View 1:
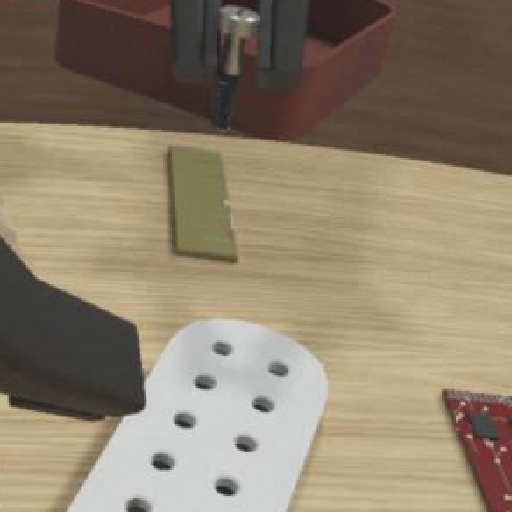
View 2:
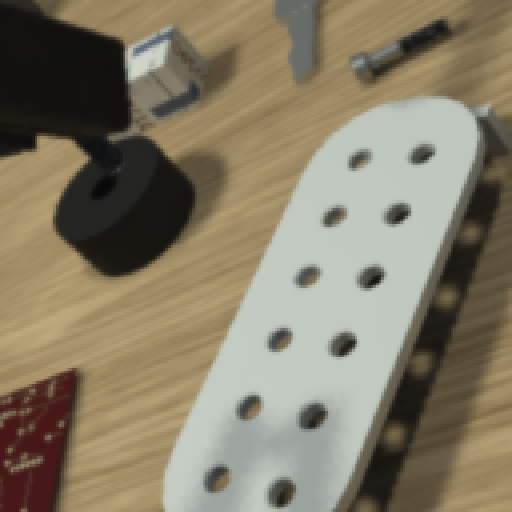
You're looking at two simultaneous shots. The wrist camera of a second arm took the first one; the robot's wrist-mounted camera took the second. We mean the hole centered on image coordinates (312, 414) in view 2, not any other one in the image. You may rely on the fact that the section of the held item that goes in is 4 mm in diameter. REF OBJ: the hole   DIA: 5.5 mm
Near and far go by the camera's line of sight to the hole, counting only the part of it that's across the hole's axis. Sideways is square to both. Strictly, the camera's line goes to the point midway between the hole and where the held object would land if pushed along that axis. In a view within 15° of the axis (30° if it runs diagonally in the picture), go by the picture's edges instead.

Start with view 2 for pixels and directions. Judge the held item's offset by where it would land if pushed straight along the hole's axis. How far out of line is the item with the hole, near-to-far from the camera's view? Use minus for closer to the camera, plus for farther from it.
-5.8 mm

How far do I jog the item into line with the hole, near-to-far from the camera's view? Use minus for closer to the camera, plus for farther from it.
+5.8 mm

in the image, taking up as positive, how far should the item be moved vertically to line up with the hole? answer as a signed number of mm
-6.4 mm

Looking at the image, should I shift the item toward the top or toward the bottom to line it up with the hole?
Shift it toward the bottom of the image.
